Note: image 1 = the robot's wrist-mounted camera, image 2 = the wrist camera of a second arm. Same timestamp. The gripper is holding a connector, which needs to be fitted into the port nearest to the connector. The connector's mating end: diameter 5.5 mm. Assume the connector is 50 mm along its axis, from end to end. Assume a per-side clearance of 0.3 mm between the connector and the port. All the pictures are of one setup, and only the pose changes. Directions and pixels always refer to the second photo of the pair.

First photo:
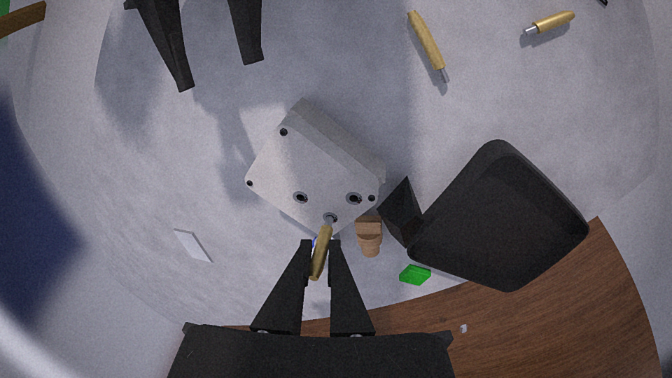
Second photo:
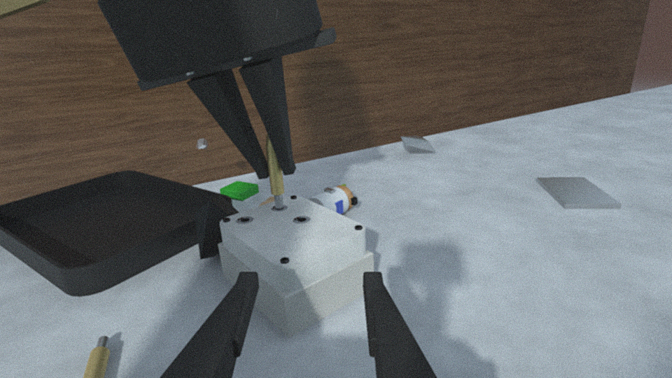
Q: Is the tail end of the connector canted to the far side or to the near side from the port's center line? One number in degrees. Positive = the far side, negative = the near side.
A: 0
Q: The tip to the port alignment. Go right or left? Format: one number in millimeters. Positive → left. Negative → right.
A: 0.0
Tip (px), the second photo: (279, 208)
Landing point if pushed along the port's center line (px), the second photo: (279, 208)

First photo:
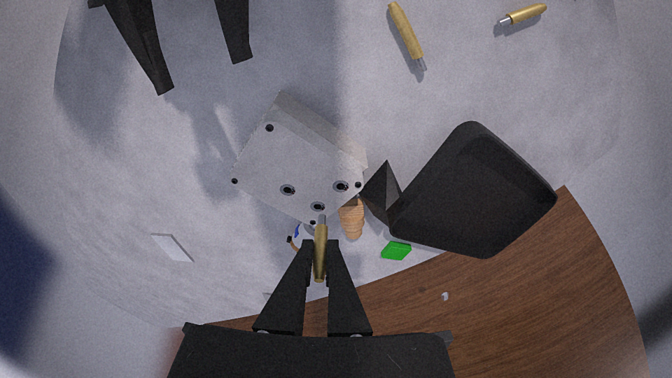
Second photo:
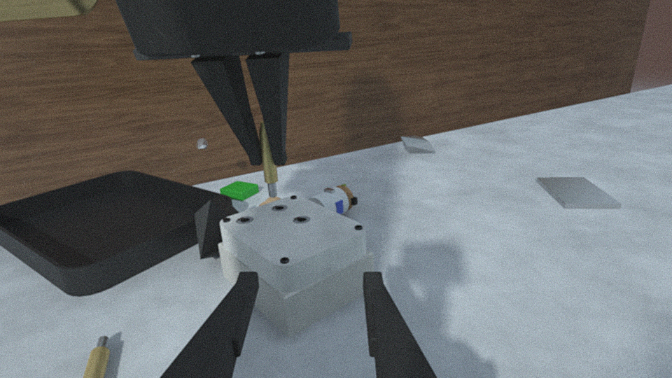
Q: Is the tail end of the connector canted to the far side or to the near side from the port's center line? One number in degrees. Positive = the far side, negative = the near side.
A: 0
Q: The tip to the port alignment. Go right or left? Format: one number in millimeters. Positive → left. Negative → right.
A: -3.3
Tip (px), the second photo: (273, 196)
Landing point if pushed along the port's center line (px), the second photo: (274, 207)

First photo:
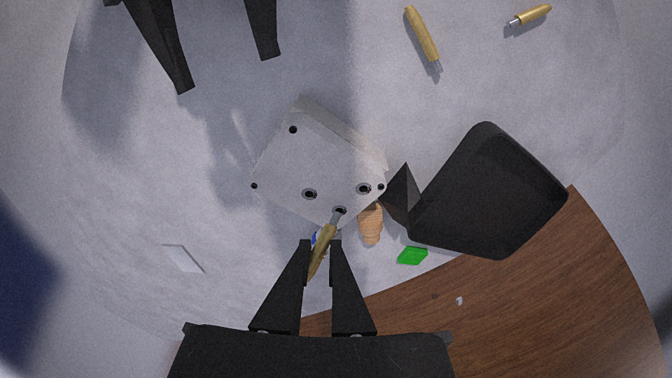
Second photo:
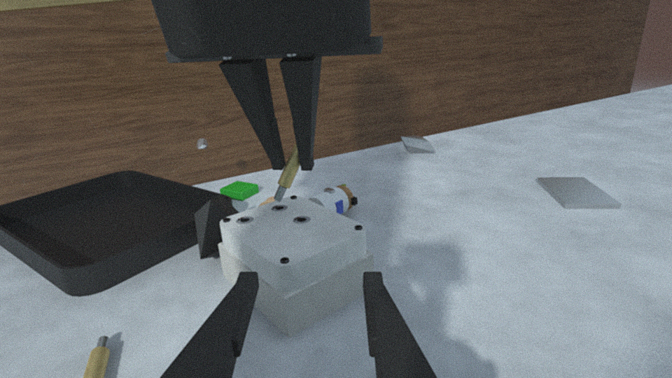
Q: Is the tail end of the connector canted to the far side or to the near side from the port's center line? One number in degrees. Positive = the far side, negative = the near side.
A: 6
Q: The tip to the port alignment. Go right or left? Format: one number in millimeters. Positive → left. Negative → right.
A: -1.1
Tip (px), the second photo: (276, 200)
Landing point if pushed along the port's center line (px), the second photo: (278, 211)

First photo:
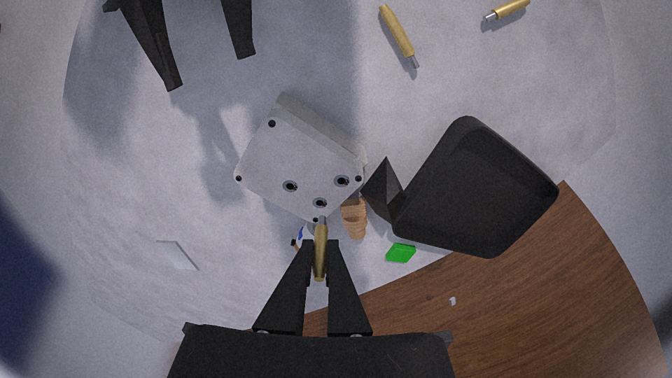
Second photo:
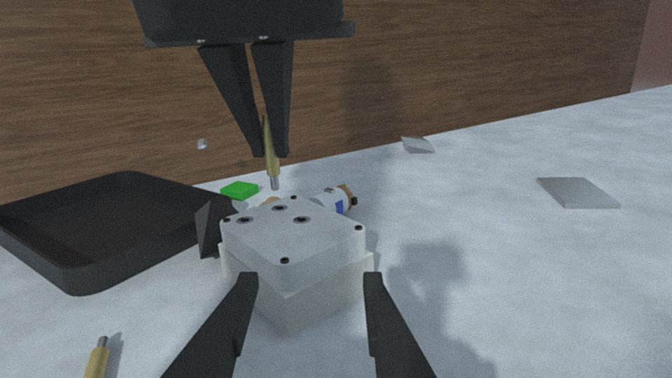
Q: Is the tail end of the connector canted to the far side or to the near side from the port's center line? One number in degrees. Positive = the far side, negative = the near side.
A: 0
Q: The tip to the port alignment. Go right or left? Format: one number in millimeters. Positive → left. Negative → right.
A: -1.3
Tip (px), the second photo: (275, 189)
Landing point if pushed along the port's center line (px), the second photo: (277, 206)

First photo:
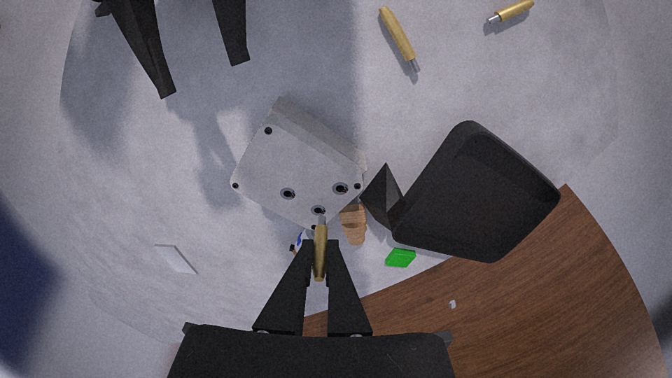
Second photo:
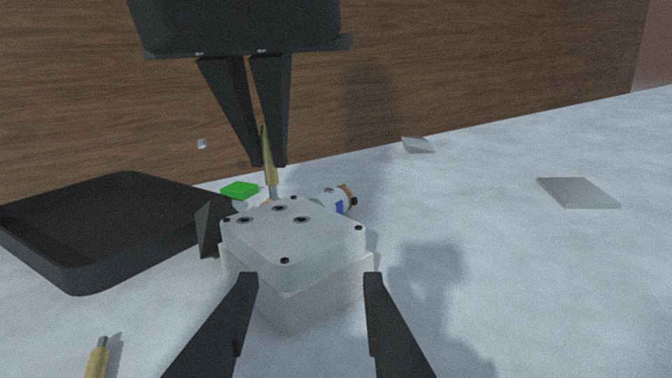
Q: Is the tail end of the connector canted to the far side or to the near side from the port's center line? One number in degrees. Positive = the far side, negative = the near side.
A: 0
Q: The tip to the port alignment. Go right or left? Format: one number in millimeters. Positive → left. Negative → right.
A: -2.9
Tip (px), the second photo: (274, 198)
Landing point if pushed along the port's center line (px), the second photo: (275, 207)

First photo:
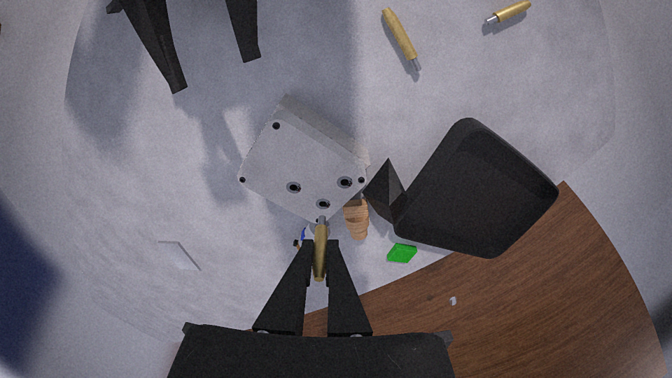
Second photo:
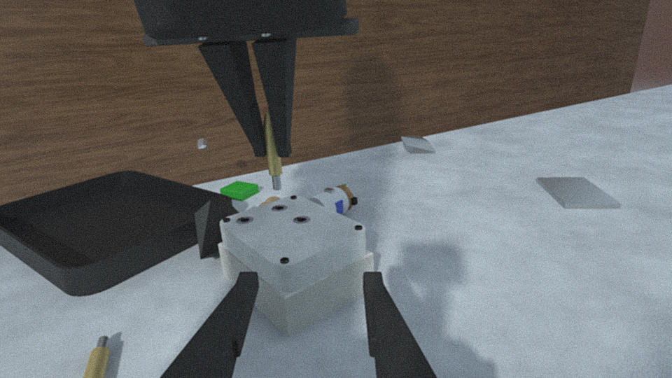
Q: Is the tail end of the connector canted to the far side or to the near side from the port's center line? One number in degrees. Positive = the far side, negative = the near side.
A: 0
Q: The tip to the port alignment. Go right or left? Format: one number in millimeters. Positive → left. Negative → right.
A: 0.0
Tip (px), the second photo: (277, 189)
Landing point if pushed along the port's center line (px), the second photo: (279, 208)
